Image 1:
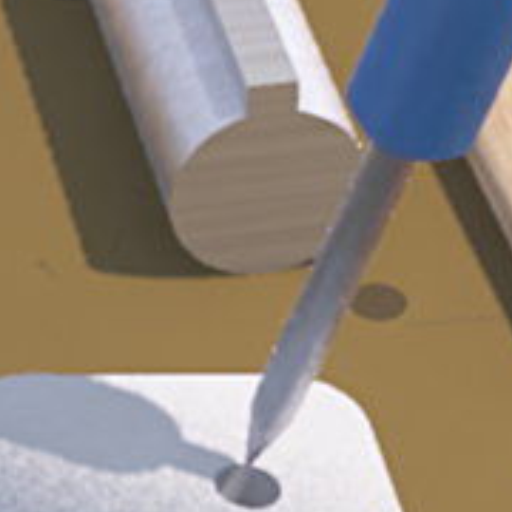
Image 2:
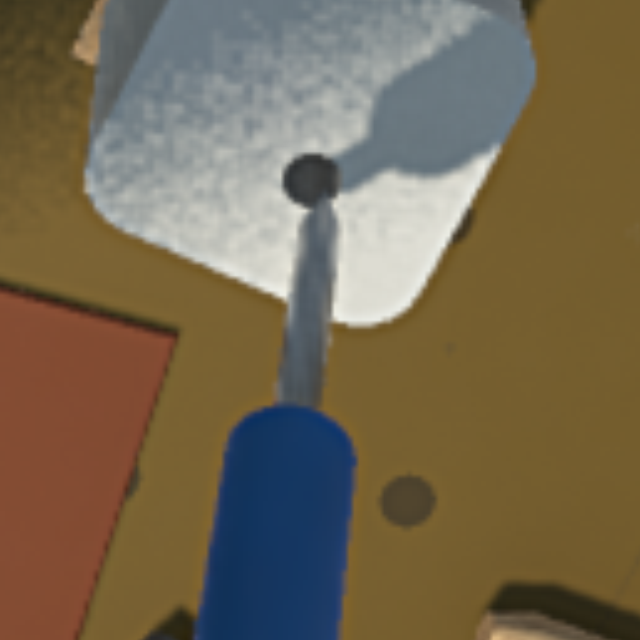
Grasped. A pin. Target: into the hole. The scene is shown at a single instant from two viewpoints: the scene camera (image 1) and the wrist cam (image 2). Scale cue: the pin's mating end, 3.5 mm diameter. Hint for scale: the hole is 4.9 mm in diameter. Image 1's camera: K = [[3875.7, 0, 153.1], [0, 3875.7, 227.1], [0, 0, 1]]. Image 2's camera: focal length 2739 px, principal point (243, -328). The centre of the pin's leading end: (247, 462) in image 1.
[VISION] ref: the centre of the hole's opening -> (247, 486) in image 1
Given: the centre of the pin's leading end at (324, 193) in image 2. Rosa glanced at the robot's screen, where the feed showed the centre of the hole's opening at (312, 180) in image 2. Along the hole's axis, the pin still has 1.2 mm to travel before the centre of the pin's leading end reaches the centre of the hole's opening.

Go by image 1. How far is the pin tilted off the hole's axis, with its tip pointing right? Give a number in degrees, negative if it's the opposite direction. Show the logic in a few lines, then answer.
Tip at (247, 462)
30 mm back along its center line: (401, 134)
If it were straight, that would be at (327, 117)
The difference has a component of 76.5 px right
At about 15.07 px/mm, that's 76.5 / 15.07 = 5.1 mm
Its back end leans asin(5.1 / 30) = 10° that way, so its tip points left
Answer: -10
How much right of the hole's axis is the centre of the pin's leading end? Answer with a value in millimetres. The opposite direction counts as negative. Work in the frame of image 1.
-0.4
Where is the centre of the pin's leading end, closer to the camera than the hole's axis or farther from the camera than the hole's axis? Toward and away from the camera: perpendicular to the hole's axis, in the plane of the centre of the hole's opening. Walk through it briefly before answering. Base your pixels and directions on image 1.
Image 1: tip at (247, 462), hole at (247, 486)
Image 2: tip at (324, 193), hole at (312, 180)
Let g be the gap along the axis, d the offset away from image 1's camera, and s the offset to the right in image 1
s ≈ -0.4 mm
In image 1 it looks 1.6 mm out along the axis: 0.78 g + 0.63 d = 1.6
In image 2 it looks 1.0 mm across the axis (right is positive): 0.64 d - 0.76 s = 1.0
Solving: g = 1.2 mm, d = 1.1 mm
Answer: farther
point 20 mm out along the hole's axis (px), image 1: (299, 262)
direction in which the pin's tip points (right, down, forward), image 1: [-0.33, 0.76, 0.56]
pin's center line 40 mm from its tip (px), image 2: (279, 539)
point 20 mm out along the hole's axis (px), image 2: (320, 306)
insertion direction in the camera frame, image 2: [-0.01, -0.29, 0.96]
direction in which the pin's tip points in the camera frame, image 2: [0.10, -0.41, 0.91]
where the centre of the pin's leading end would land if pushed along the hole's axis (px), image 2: (324, 186)
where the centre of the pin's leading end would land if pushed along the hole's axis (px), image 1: (244, 476)
